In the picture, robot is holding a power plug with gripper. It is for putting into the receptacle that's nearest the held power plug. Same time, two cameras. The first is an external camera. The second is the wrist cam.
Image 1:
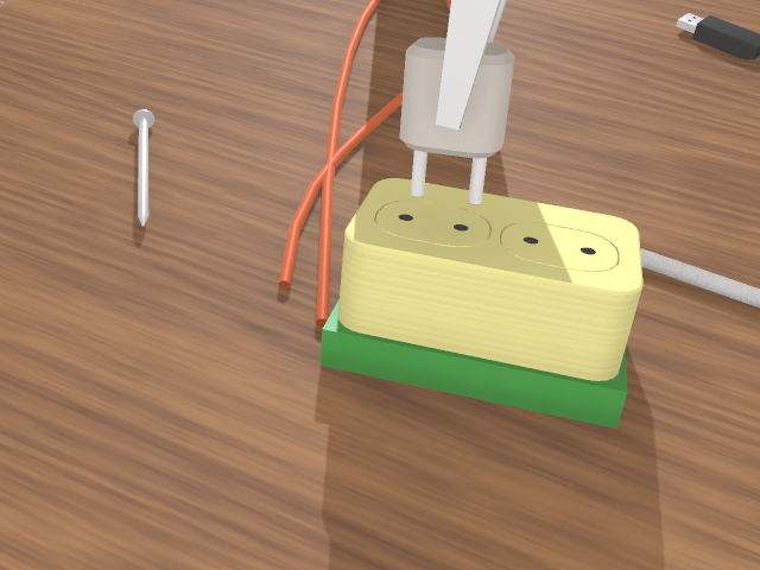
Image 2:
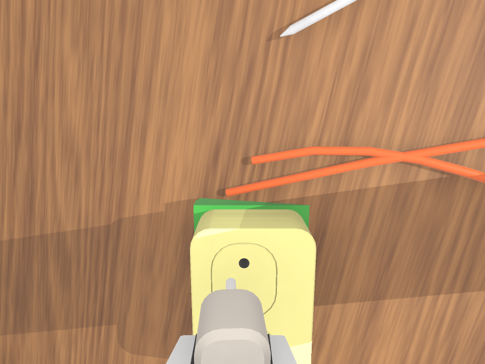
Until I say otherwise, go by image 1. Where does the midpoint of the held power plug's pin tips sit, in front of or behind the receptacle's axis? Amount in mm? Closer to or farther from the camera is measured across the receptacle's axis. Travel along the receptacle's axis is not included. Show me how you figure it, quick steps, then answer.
Image 1: tip at (445, 199), receptacle at (433, 222)
Image 2: tip at (230, 301), receptacle at (244, 281)
Let g be the gap along the axis, d the offset away from image 1's camera, and s the offset to the right in image 1
s ≈ 3.0 mm
In image 1 it looks 7.9 mm out along the axis: 0.91 g + 0.42 d = 7.9
In image 2 it looks -6.0 mm across the axis (right is positive): 1.0 d + 0.1 s = -6.0
Solving: g = 11.6 mm, d = -6.3 mm
Answer: in front, 6.3 mm
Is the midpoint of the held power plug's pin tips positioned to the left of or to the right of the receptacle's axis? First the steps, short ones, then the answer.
Tip at (445, 199), receptacle at (433, 222)
Gap along the axis ≈ 11.7 mm
Pushed straight in, it lands at (441, 231)
Its miss has a component of 9.0 px to the right
Scale that way ≈ 2.98 px/mm
Offset = 9.0 / 2.98 = 3.0 mm
Answer: right
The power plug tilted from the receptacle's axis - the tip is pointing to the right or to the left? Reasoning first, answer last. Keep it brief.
Tip at (445, 199)
20 mm back along its center line: (451, 140)
If it were straight, that would be at (454, 141)
The difference has a component of 2.4 px to the left
At about 3.18 px/mm, that's 2.4 / 3.18 = 0.8 mm
Its rear end leans asin(0.8 / 20) = 2° that way, so its tip points to the right
Answer: right
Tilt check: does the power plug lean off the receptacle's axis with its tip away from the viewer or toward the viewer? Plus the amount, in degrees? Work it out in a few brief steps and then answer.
Tip at (445, 199)
20 mm back along its center line: (451, 140)
If it were straight, that would be at (454, 141)
The difference has a component of 1.0 px away from the viewer
At about 1.07 px/mm, that's 1.0 / 1.07 = 0.9 mm
Its rear end leans asin(0.9 / 20) = 3° that way, so its tip points toward the viewer
Answer: toward, 3 degrees
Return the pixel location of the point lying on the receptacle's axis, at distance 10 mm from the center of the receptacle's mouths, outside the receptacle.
(437, 195)
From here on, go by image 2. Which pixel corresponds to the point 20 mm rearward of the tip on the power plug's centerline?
(231, 326)
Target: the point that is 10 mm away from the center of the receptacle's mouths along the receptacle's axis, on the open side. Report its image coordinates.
(244, 292)
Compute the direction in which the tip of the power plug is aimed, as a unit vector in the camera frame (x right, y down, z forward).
[-0.04, -0.17, 0.98]
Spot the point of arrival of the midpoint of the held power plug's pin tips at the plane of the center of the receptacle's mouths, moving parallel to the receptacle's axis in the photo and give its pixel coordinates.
(231, 288)
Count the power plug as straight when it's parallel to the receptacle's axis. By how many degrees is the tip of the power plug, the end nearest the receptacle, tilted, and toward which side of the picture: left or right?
2° to the left
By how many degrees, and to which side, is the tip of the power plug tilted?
2° to the left
